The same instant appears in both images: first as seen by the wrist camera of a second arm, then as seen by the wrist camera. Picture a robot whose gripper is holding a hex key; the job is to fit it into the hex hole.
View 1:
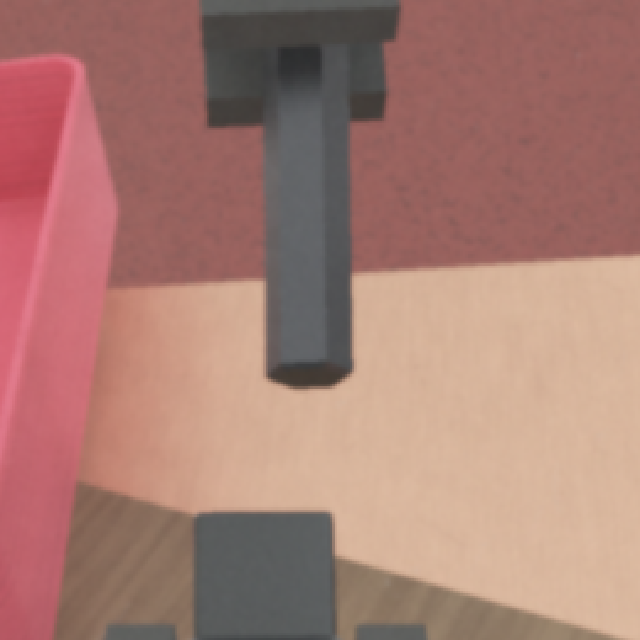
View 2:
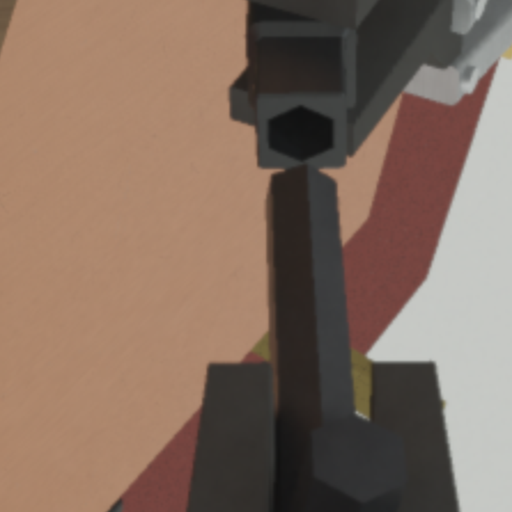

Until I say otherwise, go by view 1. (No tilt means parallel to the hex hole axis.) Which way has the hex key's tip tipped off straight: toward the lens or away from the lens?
Away from the lens, by 2°.

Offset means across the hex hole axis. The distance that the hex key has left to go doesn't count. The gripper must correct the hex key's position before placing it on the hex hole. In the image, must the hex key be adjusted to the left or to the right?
To the left

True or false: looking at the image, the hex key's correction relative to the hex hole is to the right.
False
